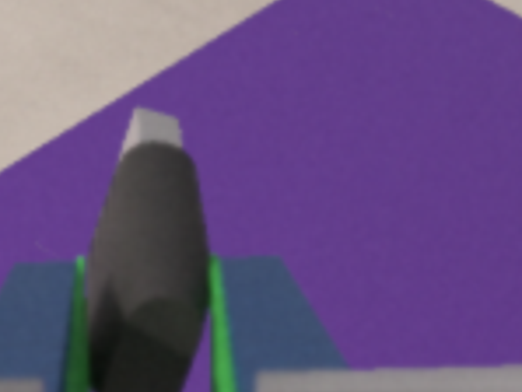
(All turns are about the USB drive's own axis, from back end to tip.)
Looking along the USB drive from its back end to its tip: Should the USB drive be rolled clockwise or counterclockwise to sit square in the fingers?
Counterclockwise

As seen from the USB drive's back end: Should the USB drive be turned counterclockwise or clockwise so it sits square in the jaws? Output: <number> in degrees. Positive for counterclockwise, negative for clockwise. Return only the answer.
19
